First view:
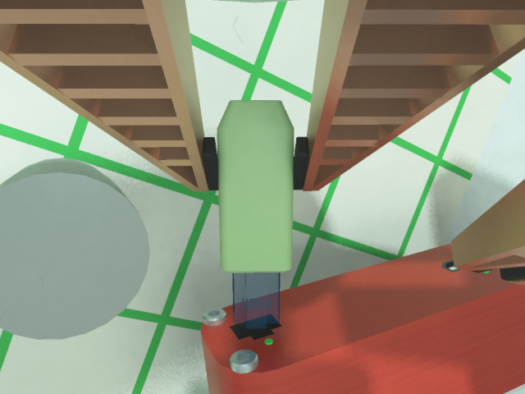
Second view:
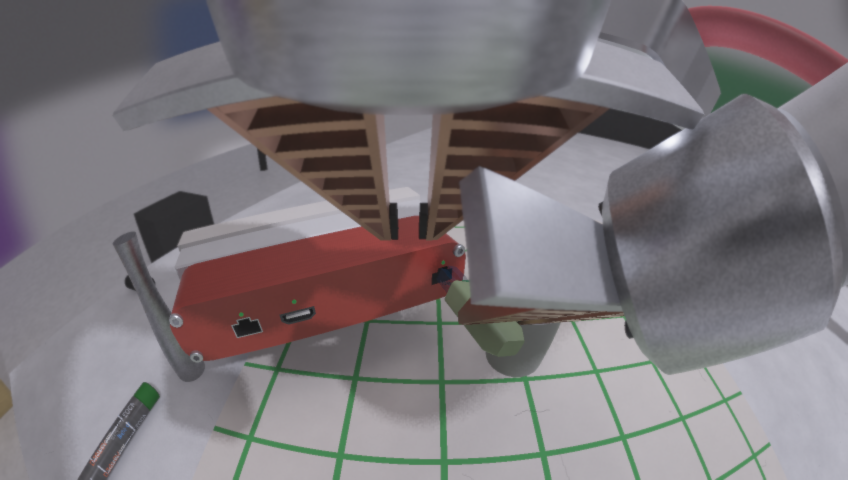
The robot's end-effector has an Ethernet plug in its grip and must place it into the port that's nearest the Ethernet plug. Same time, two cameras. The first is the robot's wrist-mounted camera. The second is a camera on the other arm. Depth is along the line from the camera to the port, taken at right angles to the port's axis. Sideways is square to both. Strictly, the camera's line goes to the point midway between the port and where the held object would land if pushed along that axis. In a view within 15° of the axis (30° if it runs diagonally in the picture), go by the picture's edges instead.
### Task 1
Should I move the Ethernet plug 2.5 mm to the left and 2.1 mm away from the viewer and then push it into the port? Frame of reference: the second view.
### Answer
No. Swing the Ethernet plug's back end 3° to the right and 4° away from the viewer, pivoting on its tip. Roll it 22° anticlockwise, as seen from its back end. Then make that move, and guide it straight in.
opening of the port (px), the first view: (255, 326)
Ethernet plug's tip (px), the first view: (256, 317)
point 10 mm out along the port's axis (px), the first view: (252, 292)
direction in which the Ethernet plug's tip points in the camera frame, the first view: [0.00, 0.97, 0.25]
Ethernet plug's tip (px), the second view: (448, 275)
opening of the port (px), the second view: (442, 276)
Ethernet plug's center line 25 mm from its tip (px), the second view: (473, 304)
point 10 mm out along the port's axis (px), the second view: (452, 286)
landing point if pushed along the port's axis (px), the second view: (443, 271)
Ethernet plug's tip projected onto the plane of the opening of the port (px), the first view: (257, 332)

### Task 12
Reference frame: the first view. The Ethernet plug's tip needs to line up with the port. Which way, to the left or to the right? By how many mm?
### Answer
left, 0.5 mm

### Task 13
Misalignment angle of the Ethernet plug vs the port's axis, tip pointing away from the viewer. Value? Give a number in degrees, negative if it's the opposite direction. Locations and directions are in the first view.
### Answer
0
